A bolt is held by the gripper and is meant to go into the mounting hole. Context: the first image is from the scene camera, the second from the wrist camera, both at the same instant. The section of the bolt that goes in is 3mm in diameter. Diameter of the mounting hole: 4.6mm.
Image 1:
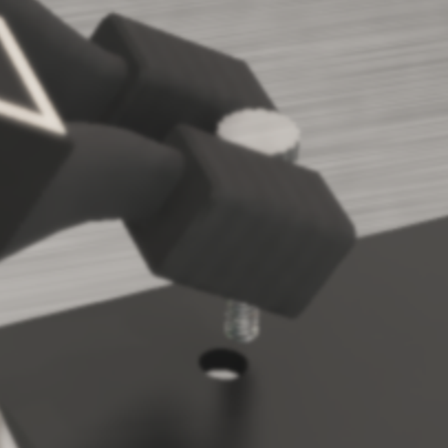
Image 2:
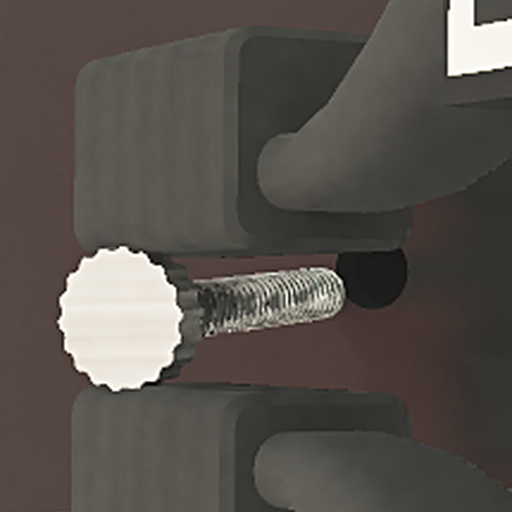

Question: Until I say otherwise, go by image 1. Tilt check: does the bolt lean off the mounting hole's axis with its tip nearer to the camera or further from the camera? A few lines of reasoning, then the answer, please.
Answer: Tip at (241, 333)
20 mm back along its center line: (257, 150)
If it were straight, that would be at (257, 146)
The difference has a component of 3.6 px nearer to the camera
At about 6.06 px/mm, that's 3.6 / 6.06 = 0.6 mm
Its tail end leans asin(0.6 / 20) = 2° that way, so its tip points further from the camera
Answer: further
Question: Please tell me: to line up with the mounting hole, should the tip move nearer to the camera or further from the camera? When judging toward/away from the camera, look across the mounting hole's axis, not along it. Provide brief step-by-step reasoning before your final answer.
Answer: Image 1: tip at (241, 333), mounting hole at (223, 363)
Image 2: tip at (323, 292), mounting hole at (371, 270)
Let g be the gap along the axis, d the offset away from image 1's camera, and s the offset to the right in image 1
s ≈ 1.3 mm
In image 1 it looks 2.9 mm out along the axis: 0.81 g + 0.59 d = 2.9
In image 2 it looks 0.8 mm across the axis (down is positive): 0.83 d - 0.56 s = 0.8
Solving: g = 2.2 mm, d = 1.8 mm
Answer: nearer
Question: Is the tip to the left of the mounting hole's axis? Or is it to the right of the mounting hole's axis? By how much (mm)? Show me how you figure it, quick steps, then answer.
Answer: Tip at (241, 333), mounting hole at (223, 363)
Gap along the axis ≈ 2.1 mm
Pushed straight in, it lands at (239, 352)
Its miss has a component of 14.8 px to the right
Scale that way ≈ 11.0 px/mm
Offset = 14.8 / 11.0 = 1.3 mm
Answer: 1.3 mm right
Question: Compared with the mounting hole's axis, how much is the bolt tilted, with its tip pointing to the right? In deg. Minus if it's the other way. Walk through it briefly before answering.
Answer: Tip at (241, 333)
20 mm back along its center line: (257, 150)
If it were straight, that would be at (257, 146)
The difference has a component of 0.1 px to the left
At about 11.54 px/mm, that's 0.1 / 11.54 = 0.0 mm
Its tail end leans asin(0.0 / 20) = 0° that way
Answer: 0
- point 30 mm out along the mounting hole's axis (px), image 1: (248, 78)
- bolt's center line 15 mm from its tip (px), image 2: (190, 310)
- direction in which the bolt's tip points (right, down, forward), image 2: [0.56, -0.07, 0.82]
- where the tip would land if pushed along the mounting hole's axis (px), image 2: (340, 289)
